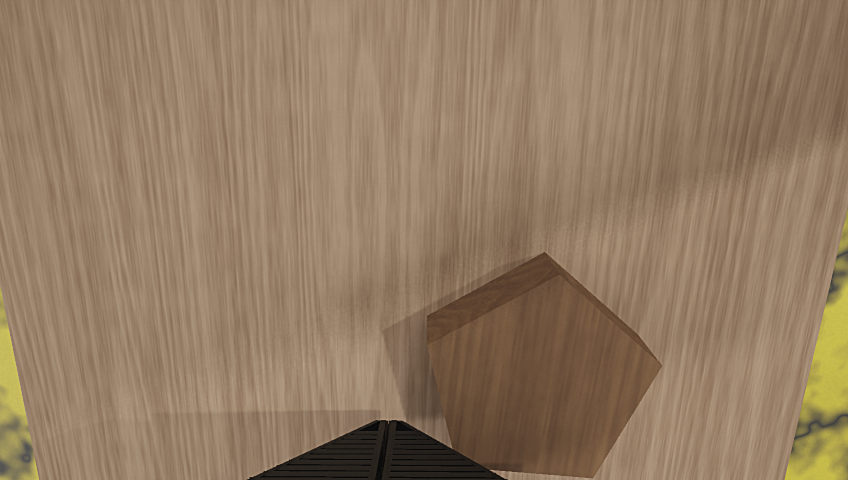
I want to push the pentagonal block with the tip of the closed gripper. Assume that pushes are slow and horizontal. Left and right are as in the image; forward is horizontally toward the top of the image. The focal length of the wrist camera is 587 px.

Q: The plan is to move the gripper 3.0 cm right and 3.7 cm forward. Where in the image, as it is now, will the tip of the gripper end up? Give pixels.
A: (493, 325)

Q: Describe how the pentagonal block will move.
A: It slides, and turns clockwise by about 25° (seen from above).

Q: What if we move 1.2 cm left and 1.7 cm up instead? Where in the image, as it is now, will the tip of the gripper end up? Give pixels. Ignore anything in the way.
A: (339, 475)

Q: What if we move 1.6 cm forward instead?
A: (388, 390)

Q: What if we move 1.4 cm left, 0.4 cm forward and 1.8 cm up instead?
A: (333, 468)
